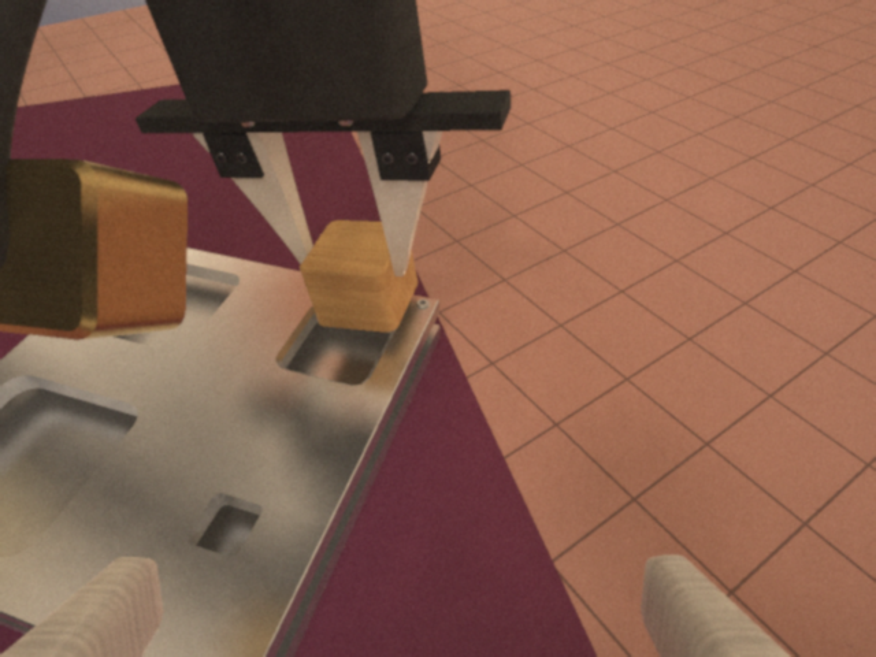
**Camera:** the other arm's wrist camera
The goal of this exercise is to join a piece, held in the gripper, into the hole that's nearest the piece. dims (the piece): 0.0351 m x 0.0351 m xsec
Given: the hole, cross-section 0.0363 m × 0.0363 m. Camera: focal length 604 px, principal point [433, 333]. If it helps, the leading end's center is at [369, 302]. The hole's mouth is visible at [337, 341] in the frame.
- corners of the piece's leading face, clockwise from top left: [348, 276], [418, 280], [394, 332], [318, 325]
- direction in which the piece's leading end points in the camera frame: [0.13, 0.73, 0.67]
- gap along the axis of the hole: 4.4 mm
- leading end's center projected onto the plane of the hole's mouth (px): [370, 310]
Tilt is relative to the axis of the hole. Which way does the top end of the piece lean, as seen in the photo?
Left
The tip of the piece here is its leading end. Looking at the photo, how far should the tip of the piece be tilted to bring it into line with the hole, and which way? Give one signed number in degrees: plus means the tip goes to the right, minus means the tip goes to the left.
-6°
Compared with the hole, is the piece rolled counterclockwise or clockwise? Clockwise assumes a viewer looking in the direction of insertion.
counterclockwise
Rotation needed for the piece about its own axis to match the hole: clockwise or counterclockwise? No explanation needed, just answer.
clockwise
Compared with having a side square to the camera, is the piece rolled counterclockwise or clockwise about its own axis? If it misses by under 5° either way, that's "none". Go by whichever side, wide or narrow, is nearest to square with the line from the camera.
clockwise
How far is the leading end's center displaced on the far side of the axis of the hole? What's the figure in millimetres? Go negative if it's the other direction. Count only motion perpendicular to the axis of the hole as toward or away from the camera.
15.4
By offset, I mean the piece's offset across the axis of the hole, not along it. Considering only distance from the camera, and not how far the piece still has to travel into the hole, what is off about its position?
It is too far from the camera
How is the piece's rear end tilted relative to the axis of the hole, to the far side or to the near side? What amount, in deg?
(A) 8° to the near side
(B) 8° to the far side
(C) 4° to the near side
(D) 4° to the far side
D
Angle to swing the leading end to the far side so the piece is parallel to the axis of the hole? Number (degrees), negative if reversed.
4
